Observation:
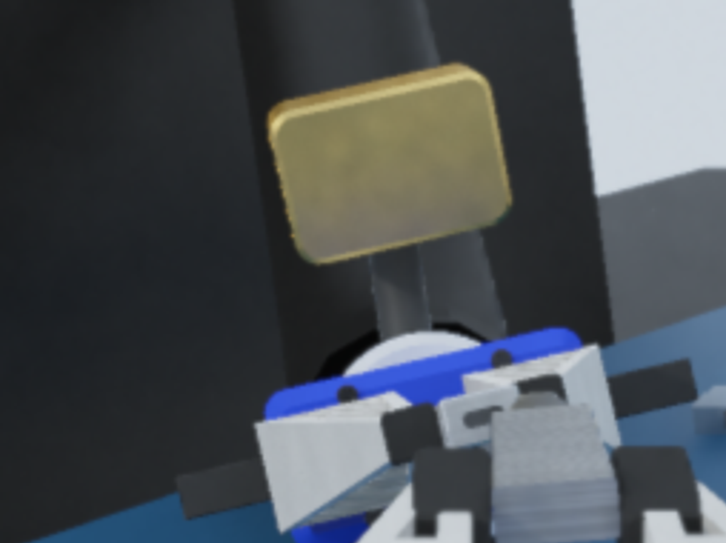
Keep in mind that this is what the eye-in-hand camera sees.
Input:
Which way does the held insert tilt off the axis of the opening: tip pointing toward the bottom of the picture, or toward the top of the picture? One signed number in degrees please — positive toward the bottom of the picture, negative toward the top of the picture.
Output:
-13.4
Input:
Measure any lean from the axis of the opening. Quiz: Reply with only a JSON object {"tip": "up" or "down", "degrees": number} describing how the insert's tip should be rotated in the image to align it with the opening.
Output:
{"tip": "down", "degrees": 13.4}
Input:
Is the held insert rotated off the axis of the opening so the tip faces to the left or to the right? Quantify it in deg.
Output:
Right, 4.1°
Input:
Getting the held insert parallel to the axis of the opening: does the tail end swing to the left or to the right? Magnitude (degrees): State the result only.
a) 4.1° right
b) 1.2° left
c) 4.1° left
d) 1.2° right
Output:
a
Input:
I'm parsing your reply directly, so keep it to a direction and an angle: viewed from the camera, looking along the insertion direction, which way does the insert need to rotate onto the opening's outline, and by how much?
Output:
counterclockwise 7.4°
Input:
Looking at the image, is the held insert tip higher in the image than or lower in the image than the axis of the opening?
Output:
Higher
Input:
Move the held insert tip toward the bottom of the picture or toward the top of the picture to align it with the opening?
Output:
Down
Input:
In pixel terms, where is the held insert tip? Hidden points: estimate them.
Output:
(536, 400)
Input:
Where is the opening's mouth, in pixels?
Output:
(484, 416)
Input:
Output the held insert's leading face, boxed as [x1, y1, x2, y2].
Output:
[515, 391, 557, 408]
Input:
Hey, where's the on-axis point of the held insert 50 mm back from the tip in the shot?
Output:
(552, 489)
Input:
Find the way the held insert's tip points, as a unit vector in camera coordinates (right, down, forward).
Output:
[0.01, -0.19, 0.98]
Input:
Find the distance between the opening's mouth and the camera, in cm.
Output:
22.3 cm
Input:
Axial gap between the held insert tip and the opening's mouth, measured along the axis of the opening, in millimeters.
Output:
Can't tell exactly when looking along the axis: probably 0 to 16 mm. A look from the side would help.
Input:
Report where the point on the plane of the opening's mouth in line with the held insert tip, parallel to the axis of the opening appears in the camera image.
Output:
(532, 401)
